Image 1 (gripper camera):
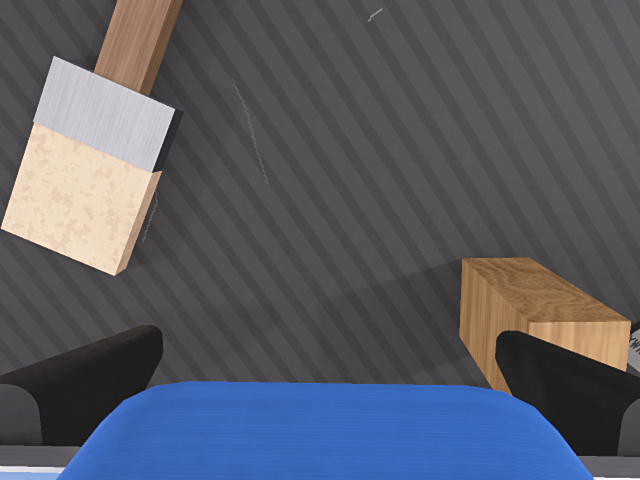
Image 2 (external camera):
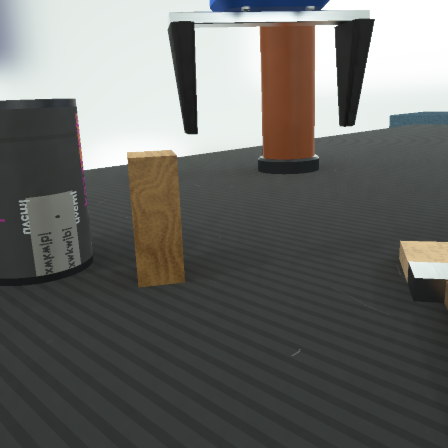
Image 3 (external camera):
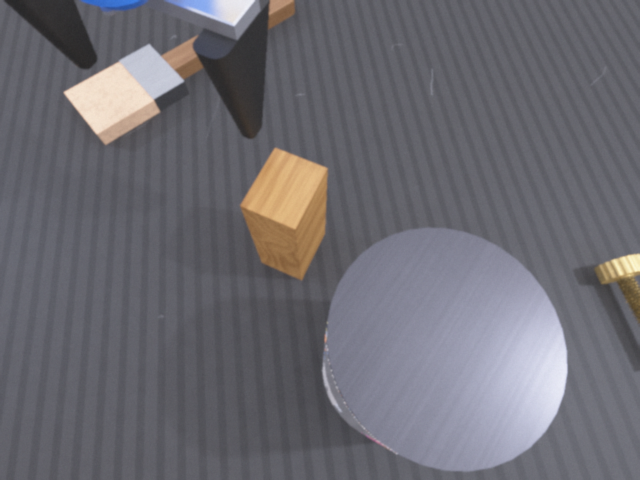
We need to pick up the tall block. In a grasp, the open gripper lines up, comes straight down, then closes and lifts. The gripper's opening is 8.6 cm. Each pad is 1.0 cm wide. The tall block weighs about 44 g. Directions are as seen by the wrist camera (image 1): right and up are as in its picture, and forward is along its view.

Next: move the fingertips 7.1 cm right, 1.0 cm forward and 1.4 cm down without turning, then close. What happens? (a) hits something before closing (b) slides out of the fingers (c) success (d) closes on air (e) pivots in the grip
d

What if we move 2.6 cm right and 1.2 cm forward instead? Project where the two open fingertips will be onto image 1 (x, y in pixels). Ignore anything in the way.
(268, 334) and (575, 339)

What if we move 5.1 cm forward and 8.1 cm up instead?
(205, 88) and (447, 89)

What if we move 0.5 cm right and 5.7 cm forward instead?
(223, 312) and (458, 316)

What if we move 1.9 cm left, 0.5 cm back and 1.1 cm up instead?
(80, 304) and (424, 308)

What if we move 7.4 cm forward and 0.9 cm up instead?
(217, 284) and (433, 287)
